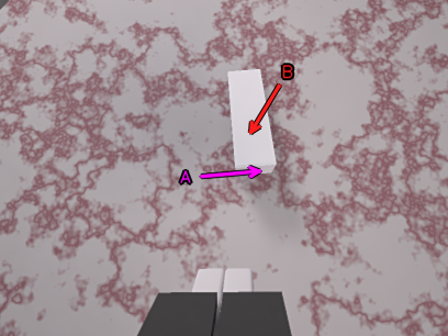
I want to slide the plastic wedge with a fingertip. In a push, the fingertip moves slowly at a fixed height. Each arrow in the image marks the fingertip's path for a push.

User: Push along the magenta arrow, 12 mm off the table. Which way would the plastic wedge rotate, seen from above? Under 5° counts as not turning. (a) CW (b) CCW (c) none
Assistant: b
